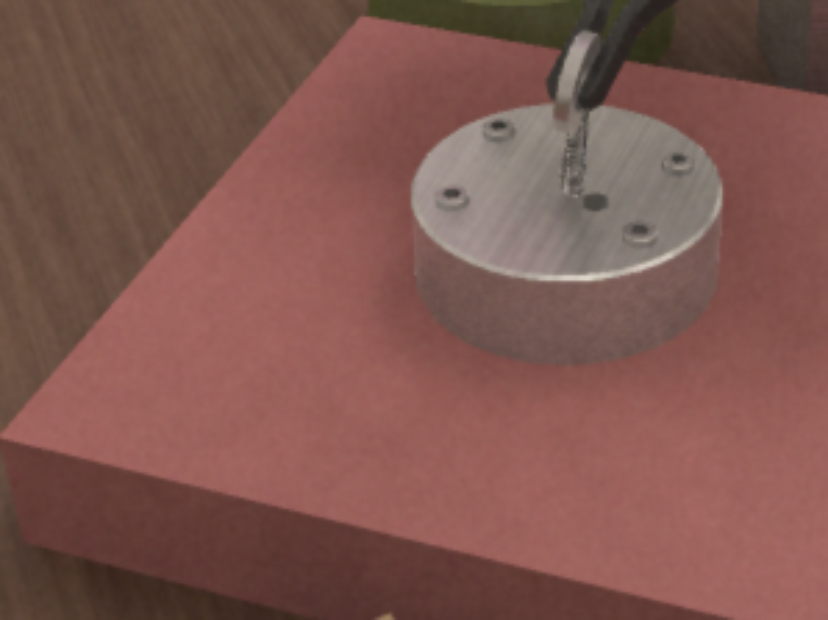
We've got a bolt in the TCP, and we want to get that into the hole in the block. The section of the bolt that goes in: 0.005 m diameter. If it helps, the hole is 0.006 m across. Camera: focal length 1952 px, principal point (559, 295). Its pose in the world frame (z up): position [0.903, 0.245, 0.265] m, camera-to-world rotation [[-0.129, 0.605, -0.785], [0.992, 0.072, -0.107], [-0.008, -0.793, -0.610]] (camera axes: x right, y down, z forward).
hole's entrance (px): (595, 202)
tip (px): (572, 187)
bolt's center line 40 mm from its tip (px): (578, 50)
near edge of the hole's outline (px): (595, 211)
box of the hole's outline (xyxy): [580, 193, 610, 210]
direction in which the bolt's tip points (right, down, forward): [-0.02, 0.56, 0.83]
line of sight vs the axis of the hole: 55°
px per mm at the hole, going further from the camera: 2.9
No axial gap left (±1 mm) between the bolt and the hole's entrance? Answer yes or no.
yes
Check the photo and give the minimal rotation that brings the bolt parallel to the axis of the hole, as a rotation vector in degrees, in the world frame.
[4, -18, 0]
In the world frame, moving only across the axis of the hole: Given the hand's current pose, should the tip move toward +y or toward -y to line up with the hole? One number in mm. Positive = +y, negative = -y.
+5
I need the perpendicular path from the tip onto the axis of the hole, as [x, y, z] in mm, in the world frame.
[3.4, 4.9, 0.0]
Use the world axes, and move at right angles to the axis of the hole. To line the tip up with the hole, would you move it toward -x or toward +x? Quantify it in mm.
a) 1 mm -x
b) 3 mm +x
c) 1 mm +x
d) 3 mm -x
b
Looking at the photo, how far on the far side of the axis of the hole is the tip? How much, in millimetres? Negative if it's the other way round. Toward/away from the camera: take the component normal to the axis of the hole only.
+4
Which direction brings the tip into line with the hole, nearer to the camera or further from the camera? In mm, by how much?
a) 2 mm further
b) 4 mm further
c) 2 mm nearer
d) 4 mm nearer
d
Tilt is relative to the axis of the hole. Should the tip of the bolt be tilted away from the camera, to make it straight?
No
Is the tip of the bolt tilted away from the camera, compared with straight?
Yes
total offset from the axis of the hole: 6 mm
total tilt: 18°
